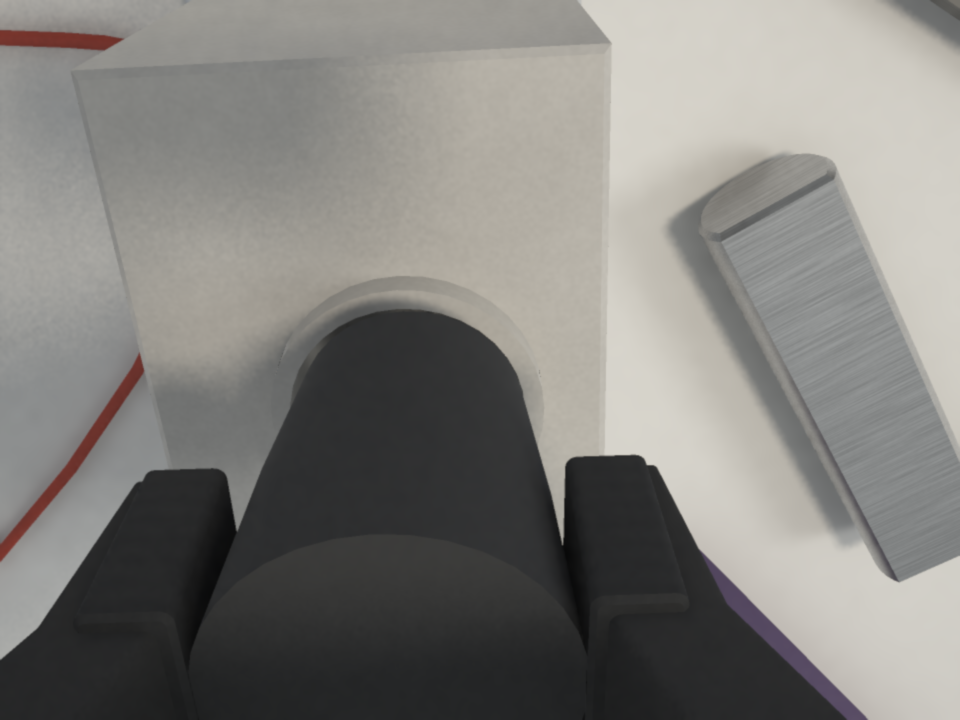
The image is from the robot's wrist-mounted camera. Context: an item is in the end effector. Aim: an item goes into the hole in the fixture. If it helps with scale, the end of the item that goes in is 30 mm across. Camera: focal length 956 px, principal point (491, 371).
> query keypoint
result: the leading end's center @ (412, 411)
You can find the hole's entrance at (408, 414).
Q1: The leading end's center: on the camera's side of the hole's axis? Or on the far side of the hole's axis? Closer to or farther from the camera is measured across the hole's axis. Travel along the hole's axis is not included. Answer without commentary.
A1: camera's side

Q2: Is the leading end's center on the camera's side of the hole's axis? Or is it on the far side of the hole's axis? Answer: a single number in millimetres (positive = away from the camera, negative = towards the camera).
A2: -6

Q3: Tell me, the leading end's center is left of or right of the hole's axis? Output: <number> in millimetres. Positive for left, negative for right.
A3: 0

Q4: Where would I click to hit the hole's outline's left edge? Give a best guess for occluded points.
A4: (290, 406)

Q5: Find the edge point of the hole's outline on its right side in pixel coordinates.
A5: (524, 423)

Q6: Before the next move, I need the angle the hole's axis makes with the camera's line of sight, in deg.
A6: 31°

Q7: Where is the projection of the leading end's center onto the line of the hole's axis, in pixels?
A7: (405, 451)

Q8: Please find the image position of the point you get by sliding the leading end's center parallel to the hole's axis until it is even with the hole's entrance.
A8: (415, 377)

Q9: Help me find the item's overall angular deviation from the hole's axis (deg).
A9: 0°
